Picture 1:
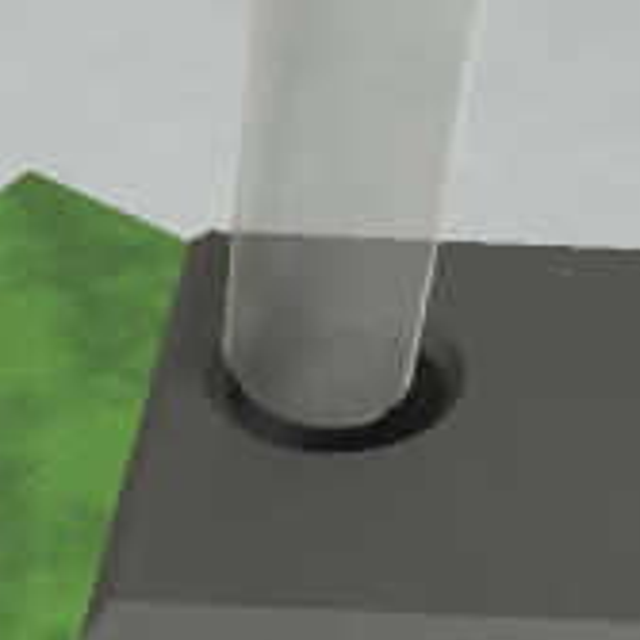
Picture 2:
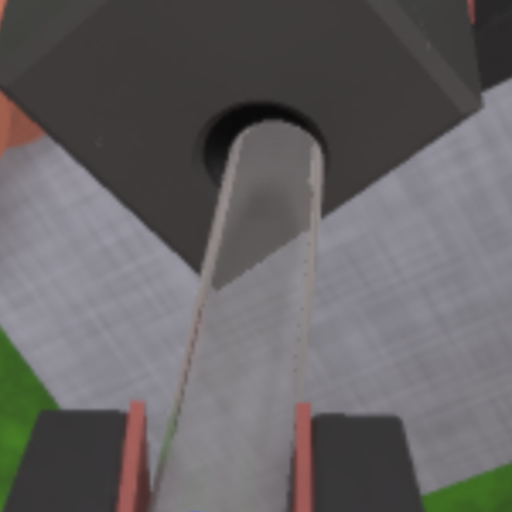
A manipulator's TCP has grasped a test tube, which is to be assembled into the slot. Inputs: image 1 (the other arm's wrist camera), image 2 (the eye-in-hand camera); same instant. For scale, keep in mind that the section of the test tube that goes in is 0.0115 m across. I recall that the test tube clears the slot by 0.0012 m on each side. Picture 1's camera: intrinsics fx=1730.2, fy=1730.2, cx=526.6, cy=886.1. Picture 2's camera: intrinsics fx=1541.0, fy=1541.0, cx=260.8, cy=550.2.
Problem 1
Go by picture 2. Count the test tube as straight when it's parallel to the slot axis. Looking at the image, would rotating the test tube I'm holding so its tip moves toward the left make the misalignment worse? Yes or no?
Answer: No
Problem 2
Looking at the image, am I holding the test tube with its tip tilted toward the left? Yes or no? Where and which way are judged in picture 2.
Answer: No
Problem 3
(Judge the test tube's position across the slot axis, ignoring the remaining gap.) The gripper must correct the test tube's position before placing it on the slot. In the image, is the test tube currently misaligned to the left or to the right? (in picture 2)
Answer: To the right
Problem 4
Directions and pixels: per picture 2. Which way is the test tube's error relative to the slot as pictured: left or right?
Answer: Right
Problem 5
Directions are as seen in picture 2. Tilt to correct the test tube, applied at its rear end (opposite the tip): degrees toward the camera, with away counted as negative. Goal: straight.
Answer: -11°
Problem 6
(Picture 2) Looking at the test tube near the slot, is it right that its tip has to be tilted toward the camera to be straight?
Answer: Yes
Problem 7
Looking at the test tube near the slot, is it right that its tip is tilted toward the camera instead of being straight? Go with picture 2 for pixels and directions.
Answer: No
